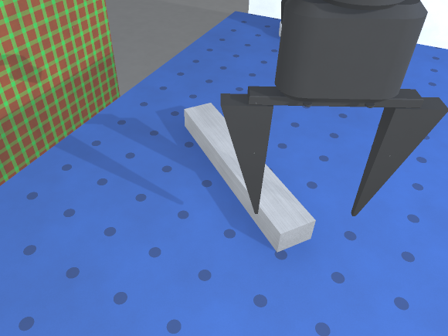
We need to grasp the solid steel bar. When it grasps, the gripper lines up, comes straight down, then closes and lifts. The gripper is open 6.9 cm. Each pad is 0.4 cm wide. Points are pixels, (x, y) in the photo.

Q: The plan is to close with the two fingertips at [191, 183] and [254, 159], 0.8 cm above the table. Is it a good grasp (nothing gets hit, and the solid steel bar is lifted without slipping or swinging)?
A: Yes.
